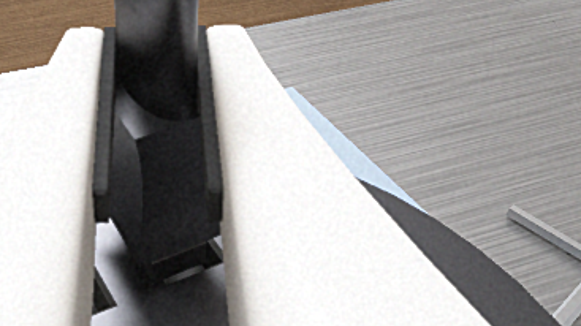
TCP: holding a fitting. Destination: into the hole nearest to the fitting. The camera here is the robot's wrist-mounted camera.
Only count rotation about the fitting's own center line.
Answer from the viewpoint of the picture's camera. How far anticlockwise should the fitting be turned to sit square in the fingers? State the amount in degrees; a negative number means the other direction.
-26
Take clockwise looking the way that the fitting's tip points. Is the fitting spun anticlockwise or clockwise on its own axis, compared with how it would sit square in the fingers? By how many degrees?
anticlockwise, 26 degrees
